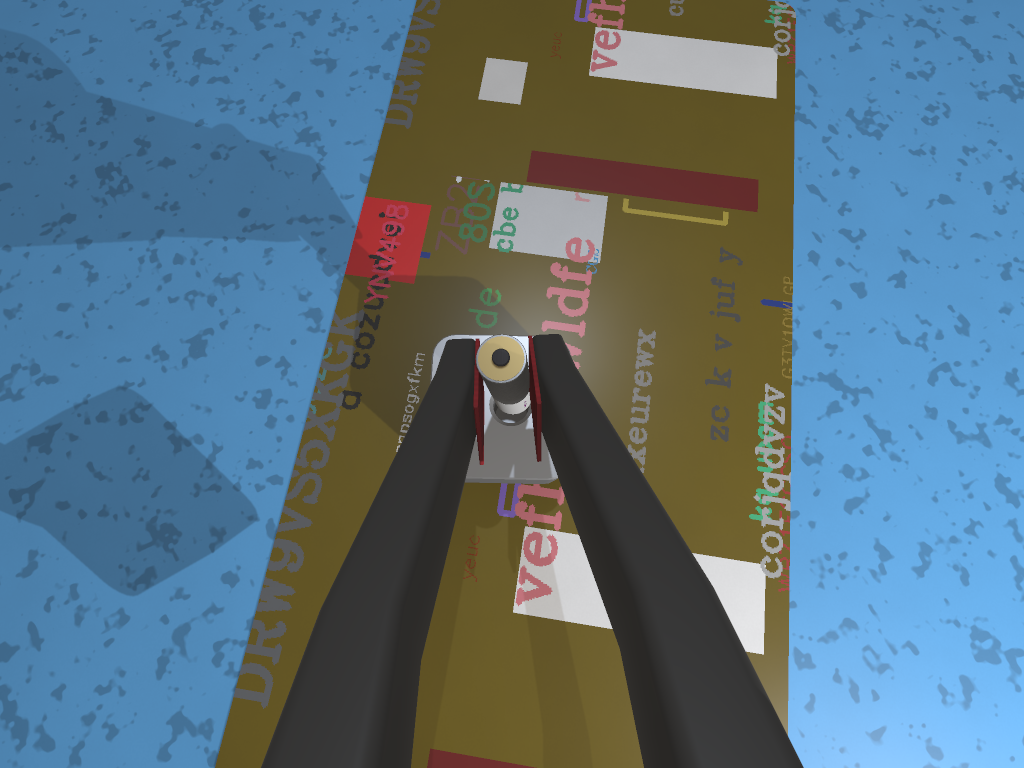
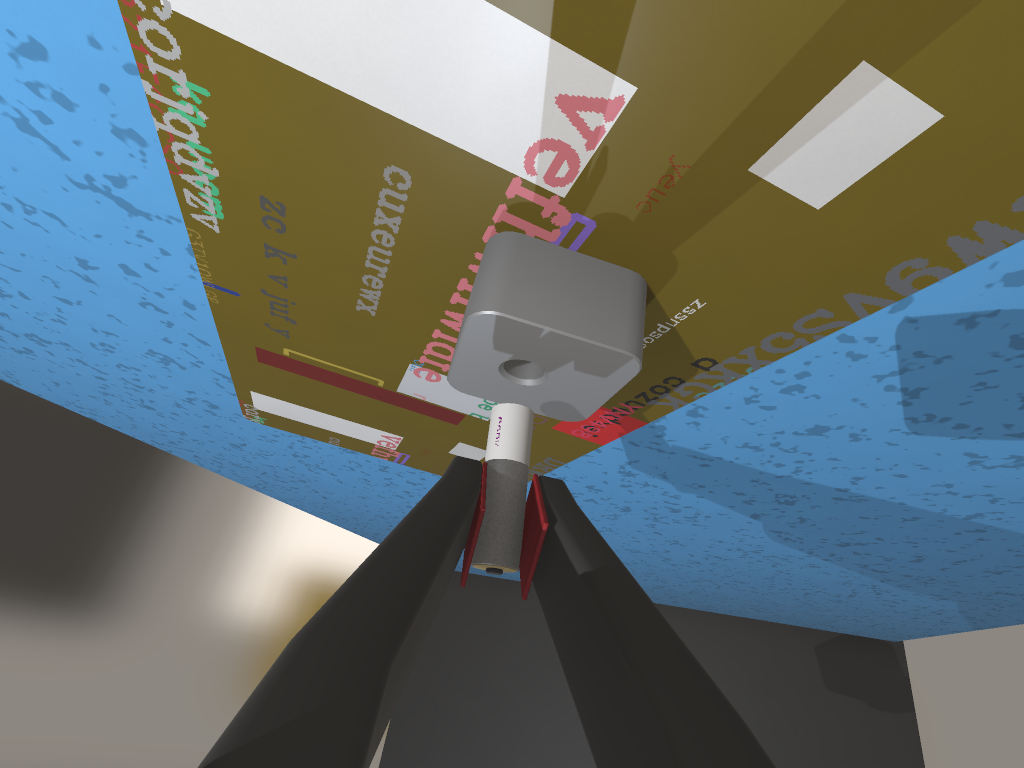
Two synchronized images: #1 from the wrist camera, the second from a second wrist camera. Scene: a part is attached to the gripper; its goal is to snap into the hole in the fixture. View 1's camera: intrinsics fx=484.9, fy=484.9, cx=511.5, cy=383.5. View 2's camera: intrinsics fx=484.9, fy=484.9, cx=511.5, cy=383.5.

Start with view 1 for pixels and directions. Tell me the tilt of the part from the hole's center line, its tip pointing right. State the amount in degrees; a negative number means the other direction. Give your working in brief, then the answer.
Tip at [513, 395]
50 mm back along its center line: [501, 358]
If it were straight, that would be at [513, 355]
The difference has a component of 12.3 px left
At about 3.61 px/mm, that's 12.3 / 3.61 = 3.4 mm
Its tail end leans asin(3.4 / 50) = 4° that way, so its tip points right
Answer: 4

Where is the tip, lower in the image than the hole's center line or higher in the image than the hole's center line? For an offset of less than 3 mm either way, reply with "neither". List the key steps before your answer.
Tip at [513, 395], hole at [511, 404]
Gap along the axis ≈ 15.2 mm
Pushed straight in, it lands at [513, 404]
Its miss has a component of 0.4 px up in the image
Scale that way ≈ 2.41 px/mm
Offset = 0.4 / 2.41 = 0.2 mm
Answer: neither

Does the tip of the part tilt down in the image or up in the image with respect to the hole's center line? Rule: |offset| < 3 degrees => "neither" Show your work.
Tip at [513, 395]
50 mm back along its center line: [501, 358]
If it were straight, that would be at [513, 355]
The difference has a component of 3.1 px down in the image
At about 3.45 px/mm, that's 3.1 / 3.45 = 0.9 mm
Its tail end leans asin(0.9 / 50) = 1° that way, so its tip points up in the image
Answer: neither

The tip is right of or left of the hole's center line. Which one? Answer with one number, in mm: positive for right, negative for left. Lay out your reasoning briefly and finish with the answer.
Tip at [513, 395], hole at [511, 404]
Gap along the axis ≈ 15.2 mm
Pushed straight in, it lands at [513, 404]
Its miss has a component of 2.2 px right
Scale that way ≈ 2.46 px/mm
Offset = 2.2 / 2.46 = 0.9 mm
Answer: 0.9
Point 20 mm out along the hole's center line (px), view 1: [510, 393]
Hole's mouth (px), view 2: [523, 373]
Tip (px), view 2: [513, 411]
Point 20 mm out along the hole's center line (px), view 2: [513, 425]
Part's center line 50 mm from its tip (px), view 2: [494, 568]
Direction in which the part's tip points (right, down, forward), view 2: [0.11, -0.88, 0.46]
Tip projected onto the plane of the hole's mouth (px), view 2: [520, 372]
